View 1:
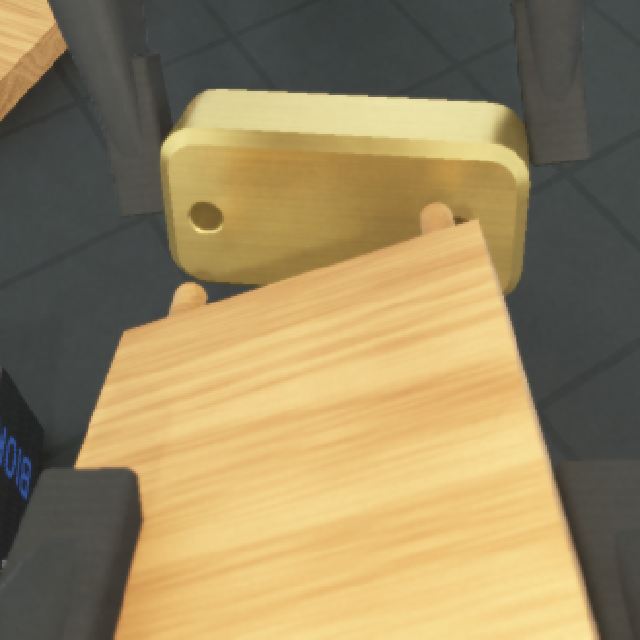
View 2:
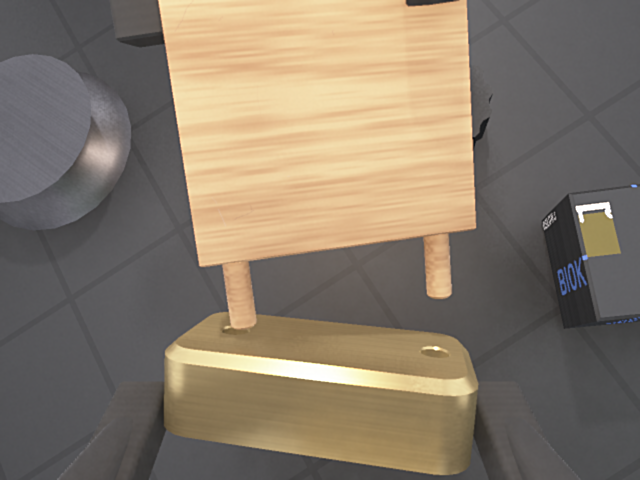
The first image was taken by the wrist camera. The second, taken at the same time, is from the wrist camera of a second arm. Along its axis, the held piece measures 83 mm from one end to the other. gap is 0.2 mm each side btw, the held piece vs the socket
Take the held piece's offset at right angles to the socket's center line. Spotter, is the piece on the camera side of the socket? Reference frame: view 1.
No
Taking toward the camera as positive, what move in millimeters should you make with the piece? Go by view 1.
2.4 mm
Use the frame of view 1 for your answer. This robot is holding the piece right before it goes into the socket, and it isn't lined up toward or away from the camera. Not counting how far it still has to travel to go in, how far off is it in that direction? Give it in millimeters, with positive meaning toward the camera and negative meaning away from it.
-2.4 mm
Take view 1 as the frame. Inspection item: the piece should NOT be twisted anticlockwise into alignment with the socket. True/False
True
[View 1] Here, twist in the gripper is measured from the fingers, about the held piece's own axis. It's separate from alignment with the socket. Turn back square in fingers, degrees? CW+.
+19°
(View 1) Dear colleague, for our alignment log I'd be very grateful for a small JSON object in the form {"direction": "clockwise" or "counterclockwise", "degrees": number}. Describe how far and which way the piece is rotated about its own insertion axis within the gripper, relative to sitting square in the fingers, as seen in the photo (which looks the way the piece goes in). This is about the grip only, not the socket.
{"direction": "counterclockwise", "degrees": 19}
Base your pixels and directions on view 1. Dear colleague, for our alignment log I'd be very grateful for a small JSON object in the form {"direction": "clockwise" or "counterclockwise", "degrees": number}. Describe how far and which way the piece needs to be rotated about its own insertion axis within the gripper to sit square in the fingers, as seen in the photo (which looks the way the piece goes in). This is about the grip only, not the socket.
{"direction": "clockwise", "degrees": 19}
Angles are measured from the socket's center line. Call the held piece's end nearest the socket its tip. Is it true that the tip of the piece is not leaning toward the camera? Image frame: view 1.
Yes
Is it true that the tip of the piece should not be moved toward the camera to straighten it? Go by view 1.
No
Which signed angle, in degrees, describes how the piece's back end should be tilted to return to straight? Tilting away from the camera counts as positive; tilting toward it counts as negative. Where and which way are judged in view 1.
+7°
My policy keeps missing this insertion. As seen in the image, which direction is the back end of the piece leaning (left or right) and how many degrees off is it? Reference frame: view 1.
Right, 6 degrees
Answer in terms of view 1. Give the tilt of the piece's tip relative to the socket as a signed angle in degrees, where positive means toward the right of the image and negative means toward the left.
-6°
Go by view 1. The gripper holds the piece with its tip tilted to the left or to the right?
The tip is tilted to the left.
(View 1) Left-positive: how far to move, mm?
-1.4 mm
